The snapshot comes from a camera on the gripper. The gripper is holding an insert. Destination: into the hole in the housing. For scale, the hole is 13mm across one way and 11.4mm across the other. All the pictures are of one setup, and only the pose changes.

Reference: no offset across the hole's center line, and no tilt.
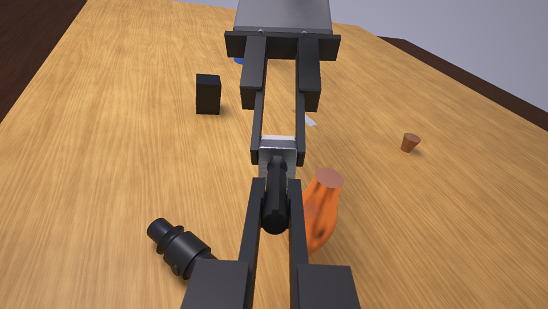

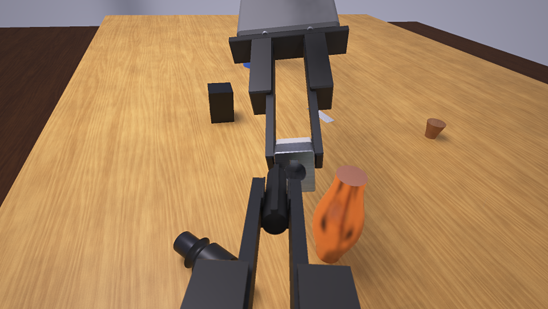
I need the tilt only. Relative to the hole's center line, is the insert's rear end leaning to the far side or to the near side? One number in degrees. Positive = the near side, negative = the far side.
0
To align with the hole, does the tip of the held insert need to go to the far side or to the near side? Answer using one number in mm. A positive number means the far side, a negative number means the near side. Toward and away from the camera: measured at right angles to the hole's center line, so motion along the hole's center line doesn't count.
-0.7
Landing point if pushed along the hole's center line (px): [277, 173]
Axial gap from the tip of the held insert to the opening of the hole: 2.9 mm

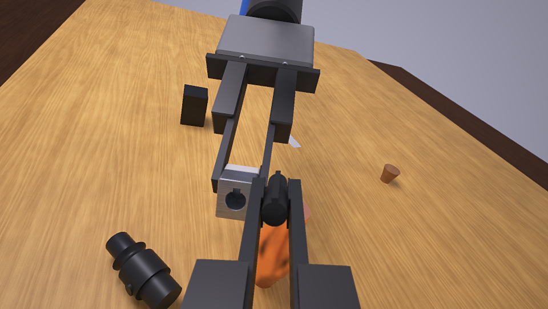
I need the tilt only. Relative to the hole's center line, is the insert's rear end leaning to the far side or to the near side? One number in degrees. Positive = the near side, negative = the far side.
8
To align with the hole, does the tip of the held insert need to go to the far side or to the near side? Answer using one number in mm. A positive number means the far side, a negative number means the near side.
16.4
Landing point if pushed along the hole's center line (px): [277, 181]
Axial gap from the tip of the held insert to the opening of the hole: 1.7 mm

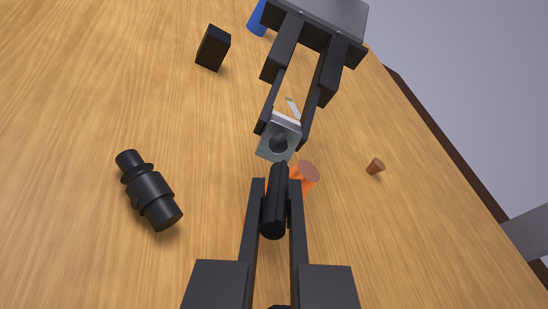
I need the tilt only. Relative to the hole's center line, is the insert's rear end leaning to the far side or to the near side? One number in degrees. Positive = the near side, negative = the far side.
-7
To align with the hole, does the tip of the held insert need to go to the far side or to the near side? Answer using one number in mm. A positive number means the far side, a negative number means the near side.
-4.6
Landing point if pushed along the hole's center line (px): [280, 152]
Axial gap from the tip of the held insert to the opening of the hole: 23.0 mm

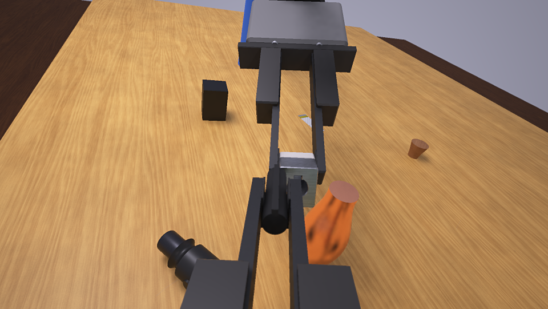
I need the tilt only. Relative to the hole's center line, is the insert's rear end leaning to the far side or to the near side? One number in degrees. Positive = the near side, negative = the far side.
0
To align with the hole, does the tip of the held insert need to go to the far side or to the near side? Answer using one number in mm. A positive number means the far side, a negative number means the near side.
9.0
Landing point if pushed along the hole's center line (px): [276, 173]
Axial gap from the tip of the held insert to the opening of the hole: 2.4 mm

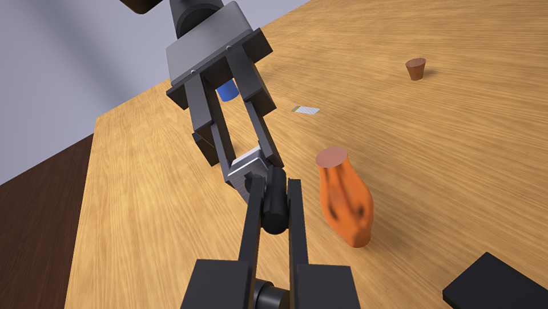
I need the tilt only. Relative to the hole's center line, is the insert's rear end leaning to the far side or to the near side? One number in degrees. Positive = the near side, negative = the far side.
-2
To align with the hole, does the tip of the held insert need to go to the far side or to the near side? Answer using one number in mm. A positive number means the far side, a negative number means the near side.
6.2
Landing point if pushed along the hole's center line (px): [276, 174]
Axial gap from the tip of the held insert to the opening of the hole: 1.1 mm

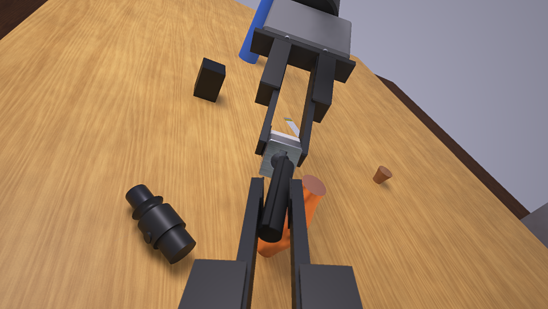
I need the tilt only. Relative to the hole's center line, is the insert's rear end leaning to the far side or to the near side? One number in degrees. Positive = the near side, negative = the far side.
-18
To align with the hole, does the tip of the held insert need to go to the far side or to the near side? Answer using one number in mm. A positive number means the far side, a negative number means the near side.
7.4
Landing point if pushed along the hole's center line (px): [283, 150]
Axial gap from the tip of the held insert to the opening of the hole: 25.1 mm
